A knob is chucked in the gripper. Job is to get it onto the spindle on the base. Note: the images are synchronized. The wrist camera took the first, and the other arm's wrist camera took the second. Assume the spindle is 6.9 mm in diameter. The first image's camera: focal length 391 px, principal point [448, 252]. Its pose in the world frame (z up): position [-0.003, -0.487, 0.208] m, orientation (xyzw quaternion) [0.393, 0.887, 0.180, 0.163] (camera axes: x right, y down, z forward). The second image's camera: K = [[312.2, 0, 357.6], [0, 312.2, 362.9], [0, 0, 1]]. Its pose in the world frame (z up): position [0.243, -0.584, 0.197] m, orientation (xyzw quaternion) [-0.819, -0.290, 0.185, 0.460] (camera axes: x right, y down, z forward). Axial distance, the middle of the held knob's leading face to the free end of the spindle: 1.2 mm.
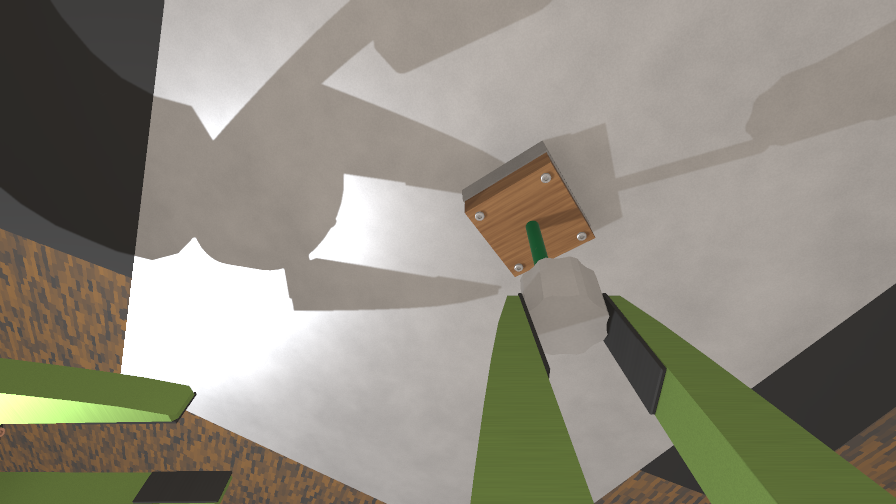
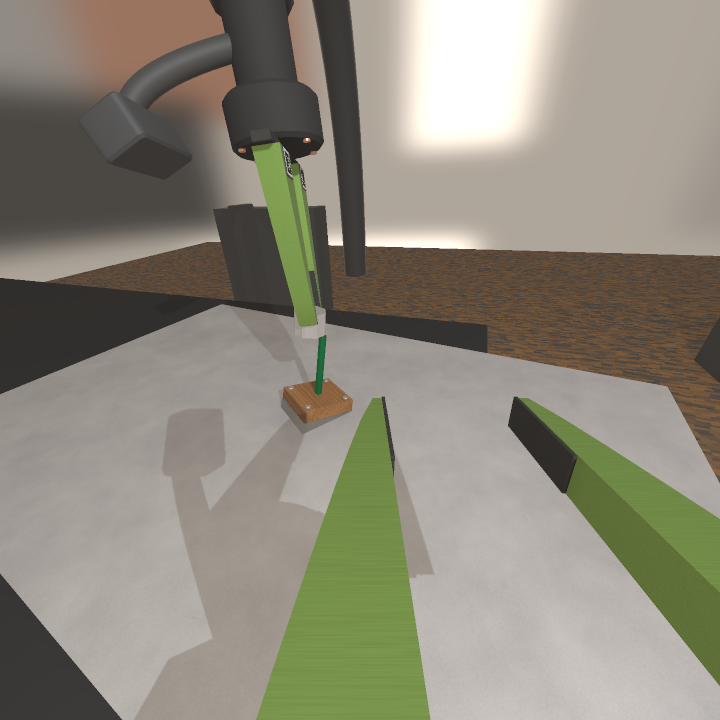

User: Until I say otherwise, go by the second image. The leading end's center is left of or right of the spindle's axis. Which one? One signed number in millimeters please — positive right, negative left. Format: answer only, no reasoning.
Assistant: -11.9
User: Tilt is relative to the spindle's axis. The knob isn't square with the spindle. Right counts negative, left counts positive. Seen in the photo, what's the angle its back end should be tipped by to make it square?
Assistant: -2°
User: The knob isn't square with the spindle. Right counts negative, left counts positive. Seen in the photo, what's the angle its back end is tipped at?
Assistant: 2°
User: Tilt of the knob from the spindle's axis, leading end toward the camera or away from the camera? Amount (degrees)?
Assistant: 4° away
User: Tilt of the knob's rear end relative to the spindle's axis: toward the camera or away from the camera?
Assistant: toward
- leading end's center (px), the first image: [557, 286]
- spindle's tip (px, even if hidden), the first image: [552, 307]
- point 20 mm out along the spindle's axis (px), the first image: [563, 347]
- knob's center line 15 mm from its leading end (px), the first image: [562, 313]
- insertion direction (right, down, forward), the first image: [0.04, -0.59, 0.81]
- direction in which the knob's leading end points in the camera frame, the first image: [0.11, -0.56, 0.82]
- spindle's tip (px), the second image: [322, 335]
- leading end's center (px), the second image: [309, 332]
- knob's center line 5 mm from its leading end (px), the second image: [309, 327]
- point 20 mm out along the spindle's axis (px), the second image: [324, 314]
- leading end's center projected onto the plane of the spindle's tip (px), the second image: [309, 334]
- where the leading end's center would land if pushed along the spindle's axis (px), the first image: [556, 284]
